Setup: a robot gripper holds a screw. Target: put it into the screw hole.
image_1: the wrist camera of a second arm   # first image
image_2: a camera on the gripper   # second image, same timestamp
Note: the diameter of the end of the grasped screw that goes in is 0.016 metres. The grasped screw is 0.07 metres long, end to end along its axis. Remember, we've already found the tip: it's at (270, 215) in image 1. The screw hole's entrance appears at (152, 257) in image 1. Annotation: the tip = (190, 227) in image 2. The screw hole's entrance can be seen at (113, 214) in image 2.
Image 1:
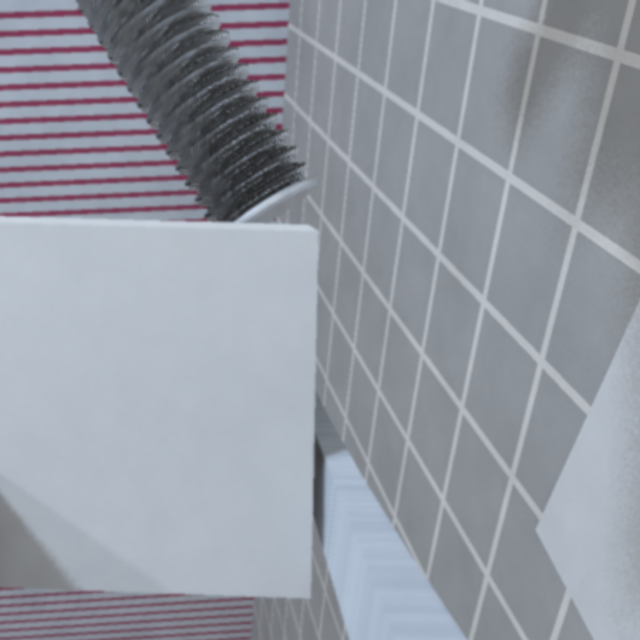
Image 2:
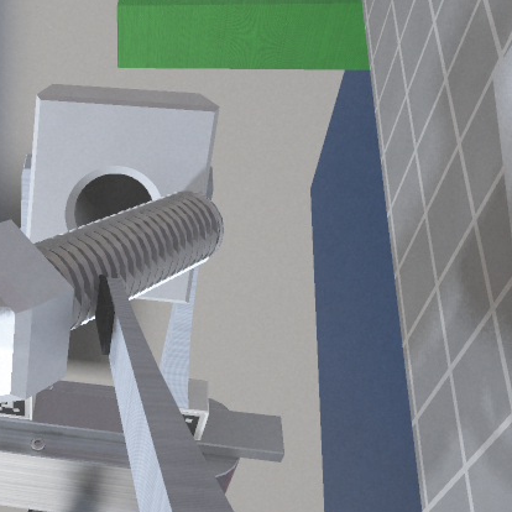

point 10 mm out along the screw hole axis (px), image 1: (155, 186)
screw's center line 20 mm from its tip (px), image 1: (194, 91)
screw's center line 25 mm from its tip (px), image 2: (124, 255)
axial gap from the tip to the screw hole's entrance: 6.3 mm
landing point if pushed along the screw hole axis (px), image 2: (187, 220)
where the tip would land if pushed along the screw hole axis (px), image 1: (268, 261)
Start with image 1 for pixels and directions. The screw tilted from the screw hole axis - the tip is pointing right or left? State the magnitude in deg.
33 deg right
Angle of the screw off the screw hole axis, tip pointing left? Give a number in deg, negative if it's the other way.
-33
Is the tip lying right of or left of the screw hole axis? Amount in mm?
15.9 mm right
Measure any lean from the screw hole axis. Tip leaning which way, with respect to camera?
Away from the camera.
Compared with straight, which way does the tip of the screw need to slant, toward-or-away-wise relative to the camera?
Toward the camera
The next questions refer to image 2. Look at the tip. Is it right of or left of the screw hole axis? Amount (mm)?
15.9 mm right
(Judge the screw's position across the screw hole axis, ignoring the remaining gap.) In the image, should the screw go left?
Yes
